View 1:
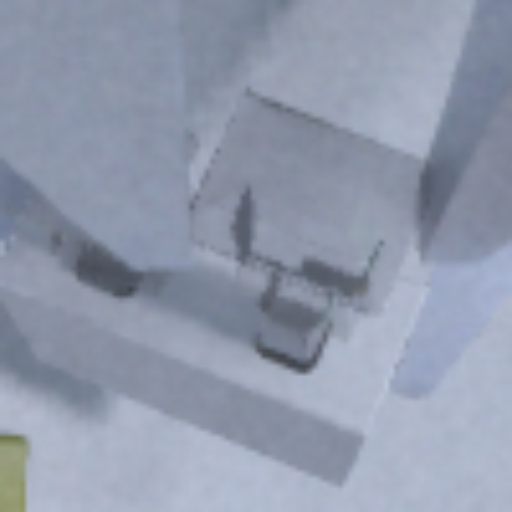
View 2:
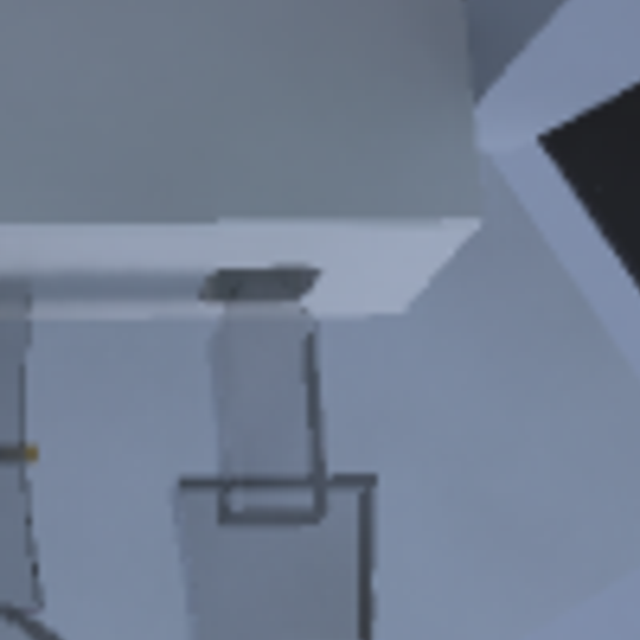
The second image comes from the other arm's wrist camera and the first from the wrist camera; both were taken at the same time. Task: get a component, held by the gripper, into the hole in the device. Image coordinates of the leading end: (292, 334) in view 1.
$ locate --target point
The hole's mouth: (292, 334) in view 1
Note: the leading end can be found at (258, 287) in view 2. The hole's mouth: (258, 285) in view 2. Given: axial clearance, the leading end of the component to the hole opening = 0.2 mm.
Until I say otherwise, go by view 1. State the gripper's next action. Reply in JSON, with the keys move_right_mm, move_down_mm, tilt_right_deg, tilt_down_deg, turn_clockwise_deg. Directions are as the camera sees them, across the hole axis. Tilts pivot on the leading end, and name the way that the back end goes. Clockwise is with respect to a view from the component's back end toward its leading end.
{"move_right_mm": 0.0, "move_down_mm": 0.0, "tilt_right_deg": 0, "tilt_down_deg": 0, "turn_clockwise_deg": 0}
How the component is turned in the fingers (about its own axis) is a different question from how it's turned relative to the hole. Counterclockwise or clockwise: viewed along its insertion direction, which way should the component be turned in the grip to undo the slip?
It should be turned counterclockwise in the grip.
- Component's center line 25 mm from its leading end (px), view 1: (299, 281)
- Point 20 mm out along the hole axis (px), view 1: (298, 293)
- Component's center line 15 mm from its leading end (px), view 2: (269, 458)
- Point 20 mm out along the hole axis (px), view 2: (272, 515)
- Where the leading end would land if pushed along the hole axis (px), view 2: (258, 285)
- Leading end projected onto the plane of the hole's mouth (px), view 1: (292, 334)
